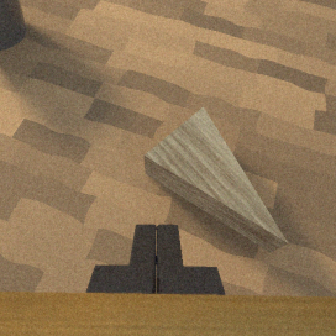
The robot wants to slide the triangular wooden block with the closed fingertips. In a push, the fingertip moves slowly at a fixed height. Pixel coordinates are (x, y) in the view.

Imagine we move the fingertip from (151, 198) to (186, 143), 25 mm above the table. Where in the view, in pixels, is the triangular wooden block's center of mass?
(204, 172)

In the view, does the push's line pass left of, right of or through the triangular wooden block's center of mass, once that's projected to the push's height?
Left of it

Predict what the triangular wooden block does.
It slides, and turns clockwise by about 40° (seen from above).
